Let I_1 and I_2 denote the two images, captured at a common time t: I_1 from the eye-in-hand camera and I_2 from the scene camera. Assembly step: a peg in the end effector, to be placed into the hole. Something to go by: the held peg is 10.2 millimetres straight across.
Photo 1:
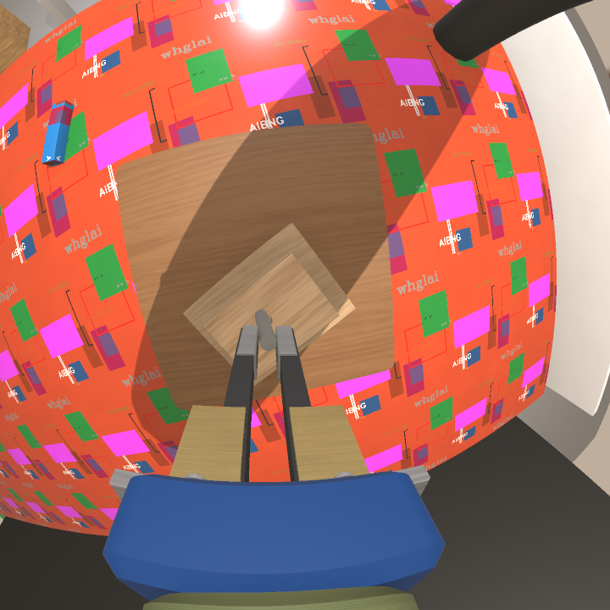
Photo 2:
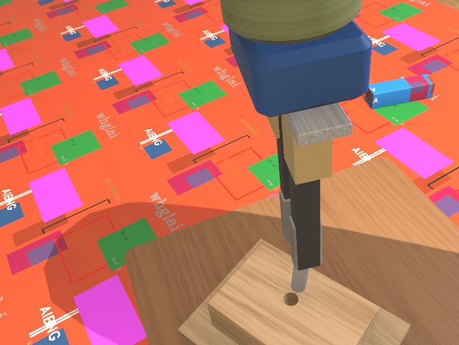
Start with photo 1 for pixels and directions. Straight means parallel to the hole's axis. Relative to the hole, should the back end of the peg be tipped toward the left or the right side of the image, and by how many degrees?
Toward the left side, 4 degrees
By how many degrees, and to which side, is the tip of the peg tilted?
4° to the left
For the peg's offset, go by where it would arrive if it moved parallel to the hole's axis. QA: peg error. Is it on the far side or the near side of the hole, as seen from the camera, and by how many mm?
Near side, 6.9 mm
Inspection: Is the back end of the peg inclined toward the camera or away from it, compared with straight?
The back end is inclined 3° toward the camera.
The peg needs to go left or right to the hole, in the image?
Right
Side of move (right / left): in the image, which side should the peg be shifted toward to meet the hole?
Right
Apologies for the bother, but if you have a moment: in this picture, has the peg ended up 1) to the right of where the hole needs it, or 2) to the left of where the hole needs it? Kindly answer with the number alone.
2
